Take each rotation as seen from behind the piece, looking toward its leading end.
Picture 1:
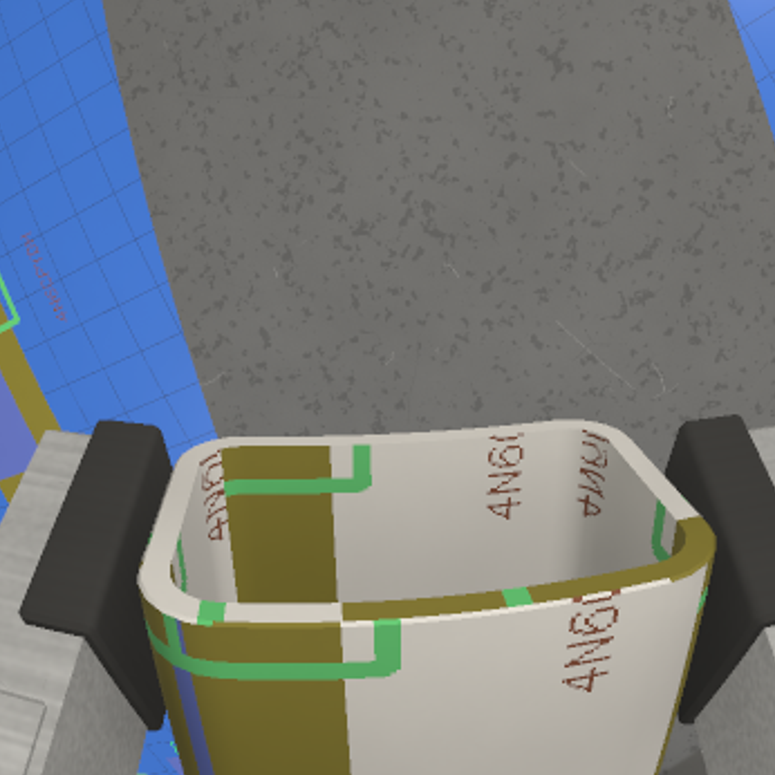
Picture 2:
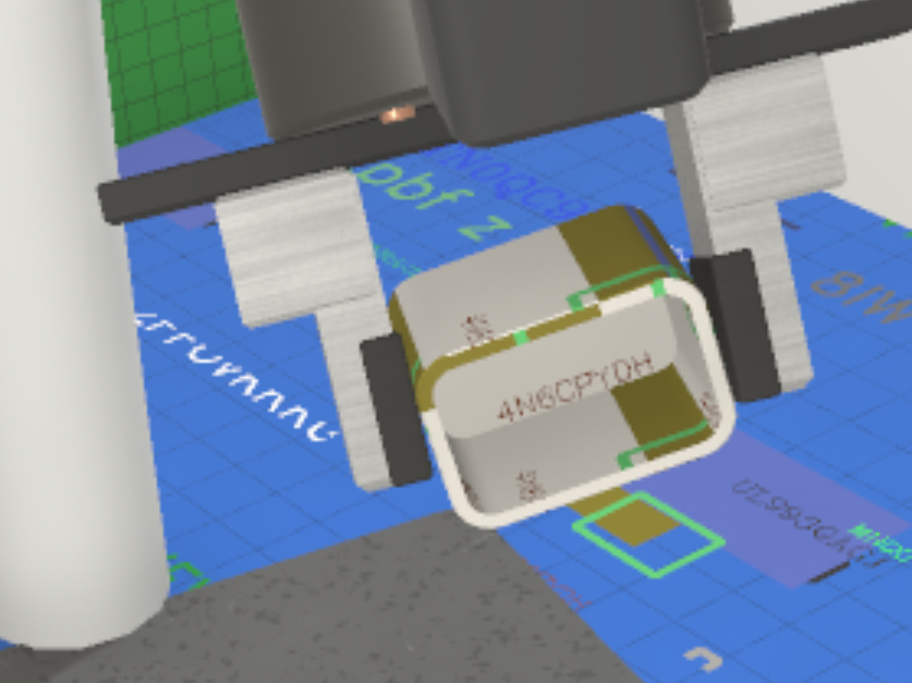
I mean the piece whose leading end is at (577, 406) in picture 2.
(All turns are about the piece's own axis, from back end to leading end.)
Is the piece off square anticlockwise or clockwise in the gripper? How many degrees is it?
6° clockwise
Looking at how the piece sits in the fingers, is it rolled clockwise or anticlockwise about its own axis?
Clockwise
